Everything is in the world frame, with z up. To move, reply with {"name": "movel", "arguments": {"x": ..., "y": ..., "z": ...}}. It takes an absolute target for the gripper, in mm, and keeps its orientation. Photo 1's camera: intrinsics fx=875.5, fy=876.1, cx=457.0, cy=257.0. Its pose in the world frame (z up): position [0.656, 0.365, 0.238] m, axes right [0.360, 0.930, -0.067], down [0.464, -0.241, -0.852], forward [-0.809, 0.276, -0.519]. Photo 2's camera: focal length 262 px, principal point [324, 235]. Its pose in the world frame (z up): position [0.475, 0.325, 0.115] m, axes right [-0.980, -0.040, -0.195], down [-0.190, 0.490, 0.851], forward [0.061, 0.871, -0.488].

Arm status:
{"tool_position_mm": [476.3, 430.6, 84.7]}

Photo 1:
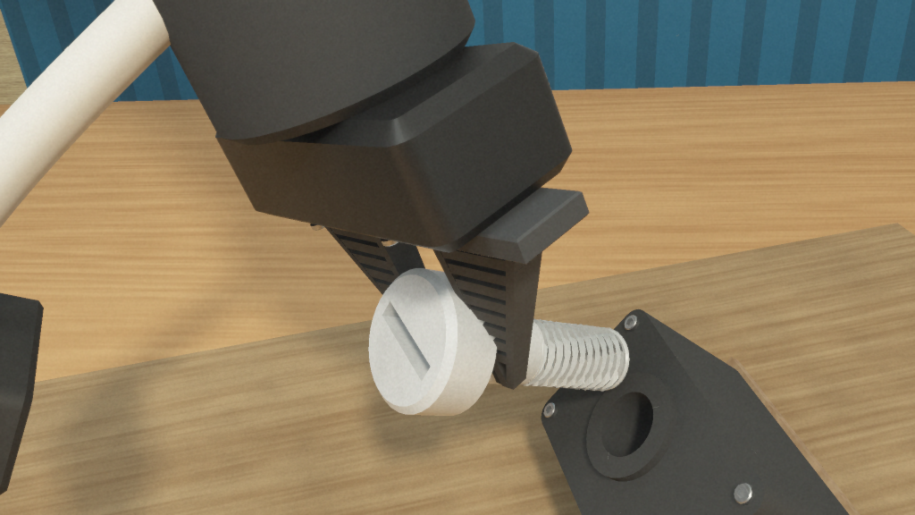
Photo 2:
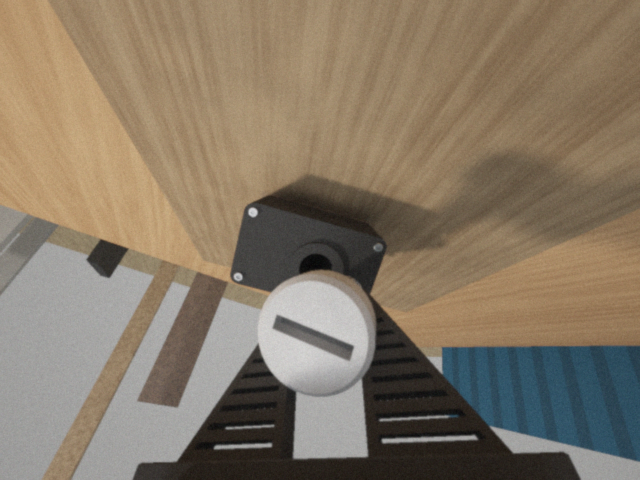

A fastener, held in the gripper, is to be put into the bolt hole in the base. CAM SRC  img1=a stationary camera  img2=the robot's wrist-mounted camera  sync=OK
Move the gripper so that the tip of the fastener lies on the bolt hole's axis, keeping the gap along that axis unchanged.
{"name": "movel", "arguments": {"x": 496.0, "y": 422.6, "z": 79.6}}
